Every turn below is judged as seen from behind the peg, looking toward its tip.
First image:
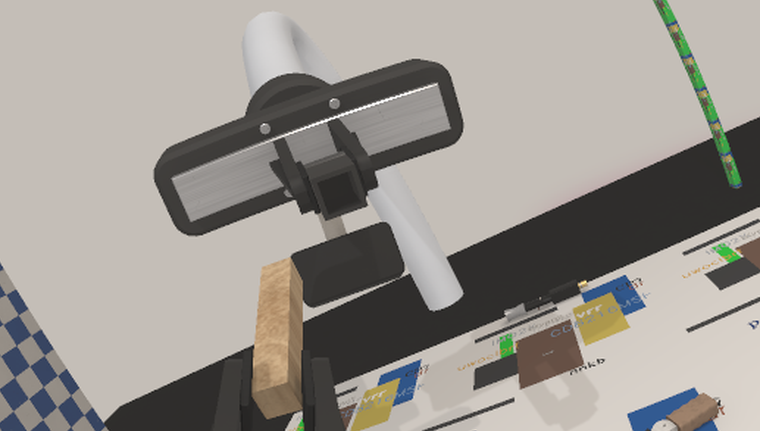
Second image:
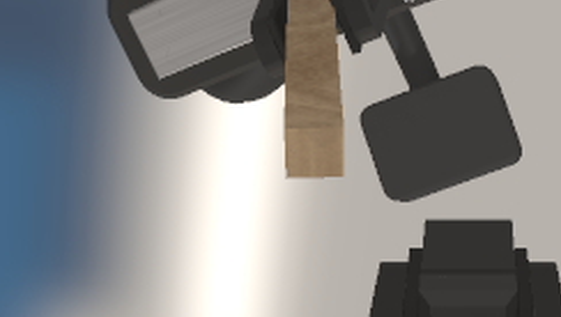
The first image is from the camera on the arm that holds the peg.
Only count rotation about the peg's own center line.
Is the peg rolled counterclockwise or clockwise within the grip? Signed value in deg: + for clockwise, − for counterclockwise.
-23

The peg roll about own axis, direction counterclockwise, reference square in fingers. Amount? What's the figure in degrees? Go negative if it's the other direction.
23
